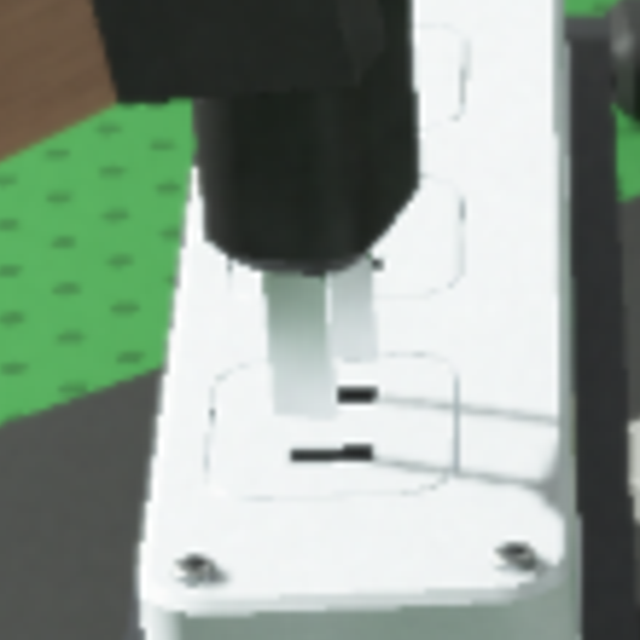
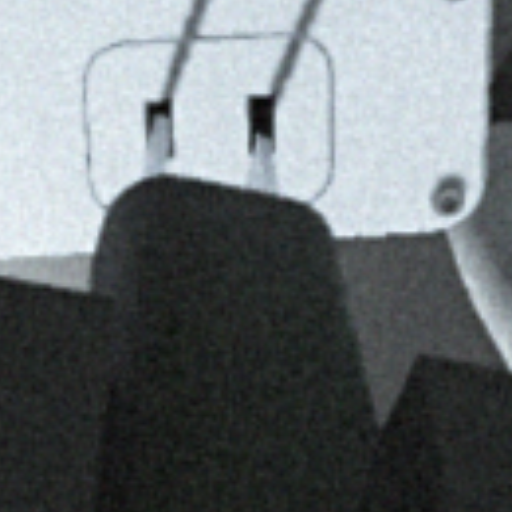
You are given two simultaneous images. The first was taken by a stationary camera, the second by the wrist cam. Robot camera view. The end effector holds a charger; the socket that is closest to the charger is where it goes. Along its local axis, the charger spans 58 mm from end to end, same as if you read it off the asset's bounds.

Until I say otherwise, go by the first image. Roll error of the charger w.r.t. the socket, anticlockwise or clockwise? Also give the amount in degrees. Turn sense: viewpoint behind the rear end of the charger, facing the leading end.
17° clockwise

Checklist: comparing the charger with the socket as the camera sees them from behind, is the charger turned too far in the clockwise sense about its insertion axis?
Yes

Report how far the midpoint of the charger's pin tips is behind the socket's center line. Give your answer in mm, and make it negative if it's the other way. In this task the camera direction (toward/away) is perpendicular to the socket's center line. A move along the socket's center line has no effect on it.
+0.6
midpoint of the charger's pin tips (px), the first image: (327, 388)
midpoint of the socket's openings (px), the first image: (334, 424)
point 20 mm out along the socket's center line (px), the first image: (320, 240)
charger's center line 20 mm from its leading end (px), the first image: (313, 202)
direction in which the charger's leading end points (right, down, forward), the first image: [0.05, 0.83, 0.55]
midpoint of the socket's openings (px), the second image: (210, 127)
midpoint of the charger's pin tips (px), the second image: (206, 148)
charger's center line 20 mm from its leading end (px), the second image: (213, 264)
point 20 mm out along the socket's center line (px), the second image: (218, 235)
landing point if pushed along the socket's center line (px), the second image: (205, 130)
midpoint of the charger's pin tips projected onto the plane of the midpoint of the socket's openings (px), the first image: (329, 422)
